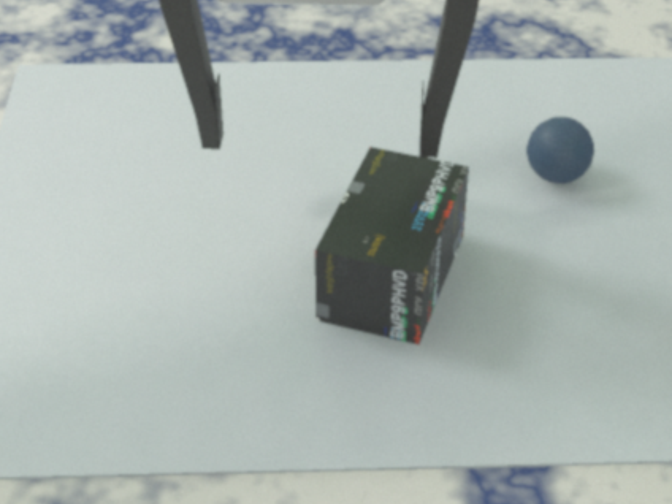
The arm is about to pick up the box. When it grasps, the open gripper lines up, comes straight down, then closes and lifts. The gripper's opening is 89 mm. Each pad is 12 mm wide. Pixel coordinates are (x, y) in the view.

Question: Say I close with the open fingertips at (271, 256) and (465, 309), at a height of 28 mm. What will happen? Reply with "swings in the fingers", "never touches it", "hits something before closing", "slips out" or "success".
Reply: success
